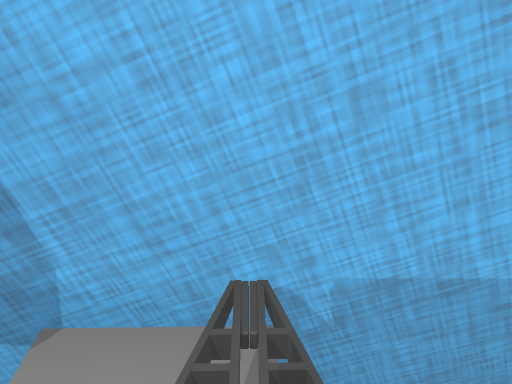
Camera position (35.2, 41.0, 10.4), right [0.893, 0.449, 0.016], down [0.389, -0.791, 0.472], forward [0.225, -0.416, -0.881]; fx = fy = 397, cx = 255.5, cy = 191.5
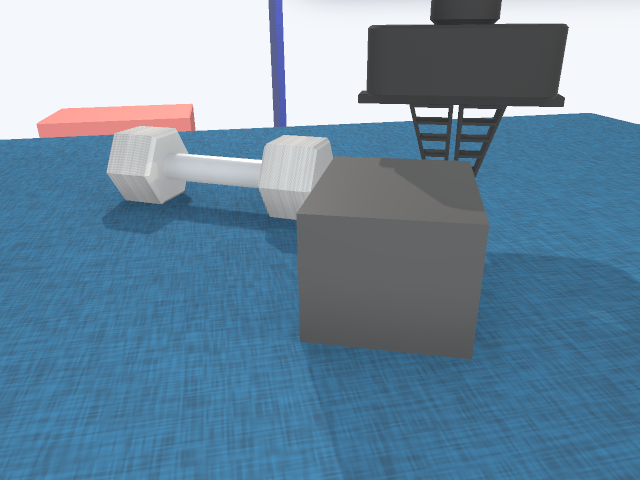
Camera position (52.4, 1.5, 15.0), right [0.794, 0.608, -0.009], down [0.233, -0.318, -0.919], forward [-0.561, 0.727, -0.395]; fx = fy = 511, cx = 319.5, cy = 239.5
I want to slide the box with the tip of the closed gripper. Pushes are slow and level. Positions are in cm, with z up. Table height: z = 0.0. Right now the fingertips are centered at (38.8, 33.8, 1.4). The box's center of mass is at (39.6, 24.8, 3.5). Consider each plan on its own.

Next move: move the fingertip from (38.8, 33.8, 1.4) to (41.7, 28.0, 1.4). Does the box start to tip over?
No

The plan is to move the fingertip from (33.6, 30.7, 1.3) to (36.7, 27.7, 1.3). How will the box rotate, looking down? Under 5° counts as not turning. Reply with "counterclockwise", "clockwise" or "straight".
straight

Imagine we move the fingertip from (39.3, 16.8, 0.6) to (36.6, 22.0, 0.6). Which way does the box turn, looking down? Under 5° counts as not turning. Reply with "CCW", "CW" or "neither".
CW

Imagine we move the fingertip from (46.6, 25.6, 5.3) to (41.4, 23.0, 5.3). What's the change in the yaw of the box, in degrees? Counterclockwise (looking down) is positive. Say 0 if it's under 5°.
-24

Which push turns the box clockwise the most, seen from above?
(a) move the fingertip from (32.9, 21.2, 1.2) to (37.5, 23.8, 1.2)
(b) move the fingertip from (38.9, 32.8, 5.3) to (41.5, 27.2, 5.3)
(b)

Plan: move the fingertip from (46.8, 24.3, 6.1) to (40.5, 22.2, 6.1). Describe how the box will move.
It slides, and turns clockwise by about 30° (seen from above).

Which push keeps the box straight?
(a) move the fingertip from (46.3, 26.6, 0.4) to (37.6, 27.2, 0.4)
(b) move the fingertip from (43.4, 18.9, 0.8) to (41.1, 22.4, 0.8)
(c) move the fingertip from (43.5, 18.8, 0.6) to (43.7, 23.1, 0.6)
(b)

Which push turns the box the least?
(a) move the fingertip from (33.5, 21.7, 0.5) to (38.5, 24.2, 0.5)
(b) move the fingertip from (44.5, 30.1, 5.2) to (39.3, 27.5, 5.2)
(a)
